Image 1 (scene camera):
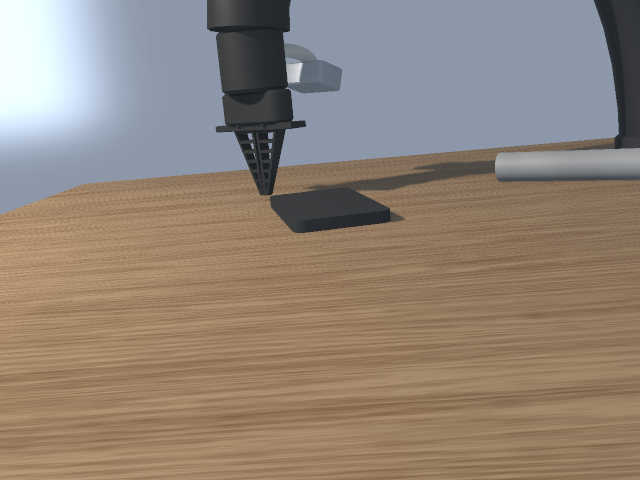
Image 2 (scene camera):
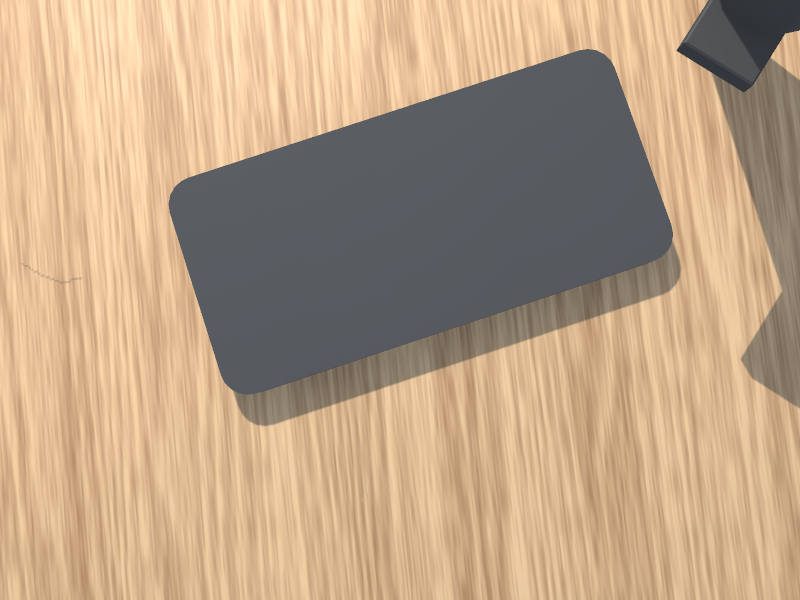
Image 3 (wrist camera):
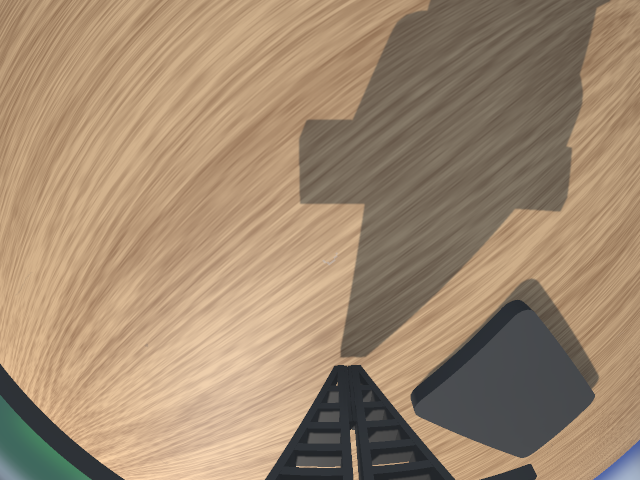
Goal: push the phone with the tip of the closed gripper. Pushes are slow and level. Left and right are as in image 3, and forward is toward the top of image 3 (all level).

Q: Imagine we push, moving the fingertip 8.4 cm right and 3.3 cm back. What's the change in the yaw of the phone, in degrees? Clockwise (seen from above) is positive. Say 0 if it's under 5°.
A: 0
